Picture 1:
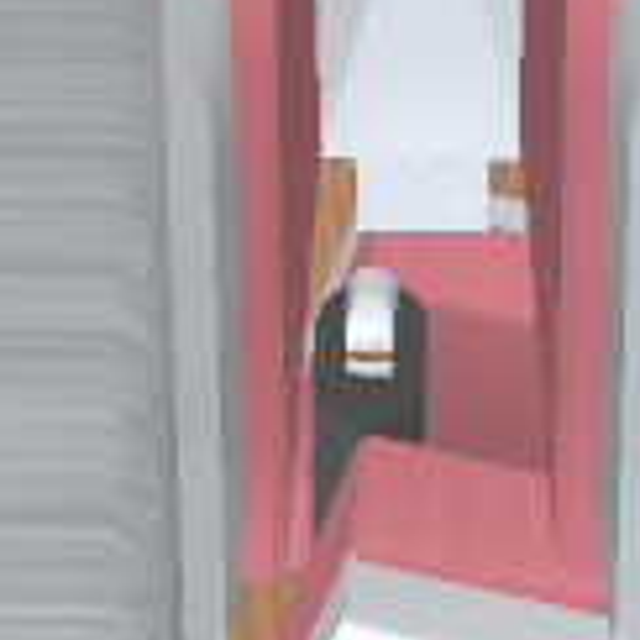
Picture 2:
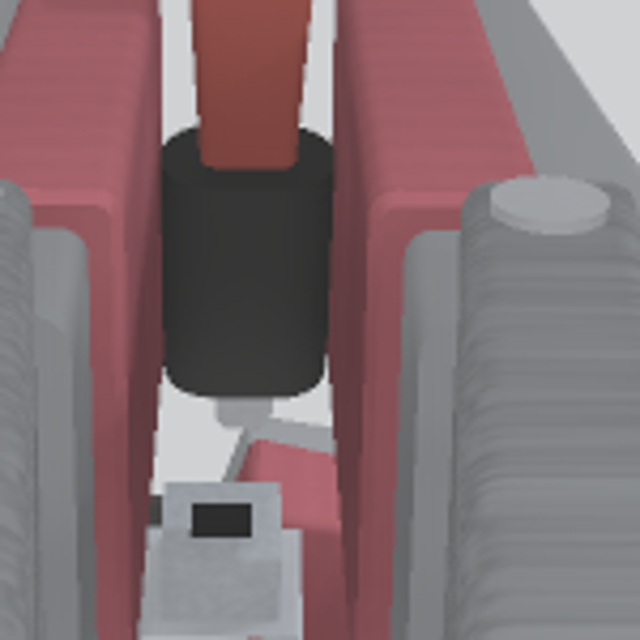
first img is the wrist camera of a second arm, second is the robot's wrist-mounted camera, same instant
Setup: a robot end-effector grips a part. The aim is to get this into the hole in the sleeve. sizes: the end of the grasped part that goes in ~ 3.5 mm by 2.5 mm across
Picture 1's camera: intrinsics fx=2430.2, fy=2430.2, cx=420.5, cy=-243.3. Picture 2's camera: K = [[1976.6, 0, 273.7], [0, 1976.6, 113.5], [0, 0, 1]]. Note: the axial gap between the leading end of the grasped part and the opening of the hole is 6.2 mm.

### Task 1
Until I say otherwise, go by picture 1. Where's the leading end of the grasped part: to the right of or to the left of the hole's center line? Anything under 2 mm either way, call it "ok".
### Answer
left
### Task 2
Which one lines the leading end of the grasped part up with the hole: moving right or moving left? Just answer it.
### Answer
right
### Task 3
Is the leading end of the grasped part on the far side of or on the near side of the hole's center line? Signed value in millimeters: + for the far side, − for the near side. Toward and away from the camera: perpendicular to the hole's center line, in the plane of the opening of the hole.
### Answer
-1.2
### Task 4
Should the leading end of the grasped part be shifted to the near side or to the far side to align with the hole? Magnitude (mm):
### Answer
1.2 mm to the far side
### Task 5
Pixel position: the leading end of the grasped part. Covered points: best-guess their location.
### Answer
[371, 282]
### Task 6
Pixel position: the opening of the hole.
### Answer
[424, 178]
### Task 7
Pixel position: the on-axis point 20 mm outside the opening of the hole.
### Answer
[426, 440]
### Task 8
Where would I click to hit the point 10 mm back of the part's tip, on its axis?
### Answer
[369, 413]
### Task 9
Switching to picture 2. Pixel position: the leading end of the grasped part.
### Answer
[243, 421]
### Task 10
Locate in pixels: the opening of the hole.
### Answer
[221, 520]
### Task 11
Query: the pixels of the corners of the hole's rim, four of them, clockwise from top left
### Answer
[191, 503], [251, 504], [251, 538], [190, 537]
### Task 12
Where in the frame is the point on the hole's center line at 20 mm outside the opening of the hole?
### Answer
[221, 292]
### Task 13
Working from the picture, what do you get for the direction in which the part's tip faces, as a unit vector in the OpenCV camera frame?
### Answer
[-0.02, 0.81, 0.59]
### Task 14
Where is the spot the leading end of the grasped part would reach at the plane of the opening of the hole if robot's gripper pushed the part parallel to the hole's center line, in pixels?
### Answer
[242, 487]
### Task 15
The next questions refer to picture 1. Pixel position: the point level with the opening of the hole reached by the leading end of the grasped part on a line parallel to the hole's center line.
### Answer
[369, 195]
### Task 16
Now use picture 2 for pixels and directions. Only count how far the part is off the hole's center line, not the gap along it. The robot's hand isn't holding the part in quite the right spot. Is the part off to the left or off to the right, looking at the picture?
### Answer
It's off to the right.
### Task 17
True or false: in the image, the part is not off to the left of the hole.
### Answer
True
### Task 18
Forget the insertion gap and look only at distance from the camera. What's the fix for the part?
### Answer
Move it toward the camera.
